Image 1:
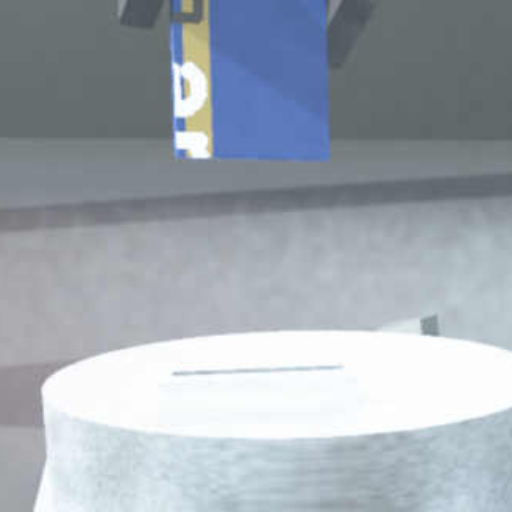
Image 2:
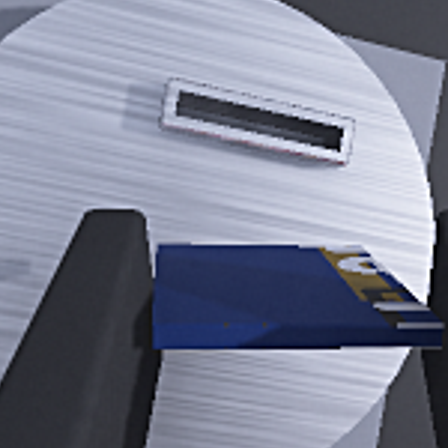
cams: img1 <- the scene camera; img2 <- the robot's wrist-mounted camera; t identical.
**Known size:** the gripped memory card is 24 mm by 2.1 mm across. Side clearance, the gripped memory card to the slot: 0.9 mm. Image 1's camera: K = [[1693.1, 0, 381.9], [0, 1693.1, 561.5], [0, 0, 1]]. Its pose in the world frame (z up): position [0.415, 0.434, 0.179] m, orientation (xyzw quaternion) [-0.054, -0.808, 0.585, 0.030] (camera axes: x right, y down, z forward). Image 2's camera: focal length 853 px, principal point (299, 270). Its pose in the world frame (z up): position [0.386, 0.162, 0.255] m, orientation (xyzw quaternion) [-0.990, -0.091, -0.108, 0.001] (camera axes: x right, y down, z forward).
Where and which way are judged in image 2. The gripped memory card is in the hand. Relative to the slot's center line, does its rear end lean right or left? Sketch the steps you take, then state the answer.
Leading end at (260, 253)
30 mm back along its center line: (298, 329)
If it were straight, that would be at (322, 252)
The difference has a component of 21.4 px left
At about 11.76 px/mm, that's 21.4 / 11.76 = 1.8 mm
Its rear end leans asin(1.8 / 30) = 3° that way, so its leading end points right
Answer: left
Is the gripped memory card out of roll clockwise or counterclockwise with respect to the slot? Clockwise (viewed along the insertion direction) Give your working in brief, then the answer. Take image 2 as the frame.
Across its leading end, its midline runs from (156, 252) to (360, 254)
Matched to the slot, that would run from (158, 233) to (358, 272)
So it's rolled about 10° counterclockwise
Answer: counterclockwise
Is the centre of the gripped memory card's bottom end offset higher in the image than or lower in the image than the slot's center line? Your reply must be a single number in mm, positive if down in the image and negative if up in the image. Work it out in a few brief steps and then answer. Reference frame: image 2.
Leading end at (260, 253), slot at (261, 121)
Gap along the axis ≈ 28.8 mm
Pushed straight in, it lands at (228, 254)
Its miss has a component of 133.1 px down in the image
Scale that way ≈ 6.66 px/mm
Offset = 133.1 / 6.66 = 20.0 mm
Answer: 20.0
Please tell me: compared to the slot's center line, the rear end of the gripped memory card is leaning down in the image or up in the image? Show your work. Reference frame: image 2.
Leading end at (260, 253)
30 mm back along its center line: (298, 329)
If it were straight, that would be at (322, 252)
The difference has a component of 77.6 px down in the image
At about 12.06 px/mm, that's 77.6 / 12.06 = 6.4 mm
Its rear end leans asin(6.4 / 30) = 12° that way, so its leading end points up in the image
Answer: down
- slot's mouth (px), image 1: (258, 370)
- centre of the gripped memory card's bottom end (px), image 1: (252, 159)
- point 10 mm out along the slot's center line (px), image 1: (256, 303)
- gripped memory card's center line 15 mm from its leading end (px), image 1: (250, 60)
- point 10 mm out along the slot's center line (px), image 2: (273, 110)
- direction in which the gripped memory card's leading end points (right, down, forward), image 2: [-0.15, -0.23, 0.96]
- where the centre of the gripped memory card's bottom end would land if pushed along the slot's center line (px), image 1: (259, 344)
